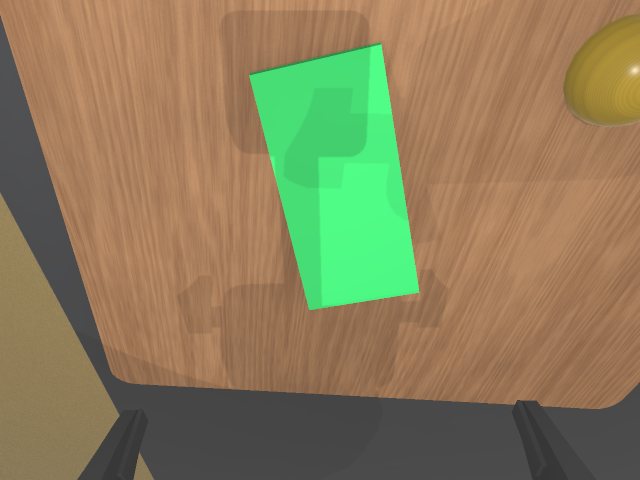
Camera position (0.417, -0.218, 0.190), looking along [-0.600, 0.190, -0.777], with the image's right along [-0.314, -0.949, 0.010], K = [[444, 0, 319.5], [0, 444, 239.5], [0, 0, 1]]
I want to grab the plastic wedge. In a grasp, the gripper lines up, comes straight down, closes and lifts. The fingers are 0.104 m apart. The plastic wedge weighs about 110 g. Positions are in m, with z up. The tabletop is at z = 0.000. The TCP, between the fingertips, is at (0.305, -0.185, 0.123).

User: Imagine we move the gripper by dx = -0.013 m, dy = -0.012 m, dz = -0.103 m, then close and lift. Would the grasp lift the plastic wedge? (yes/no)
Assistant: yes
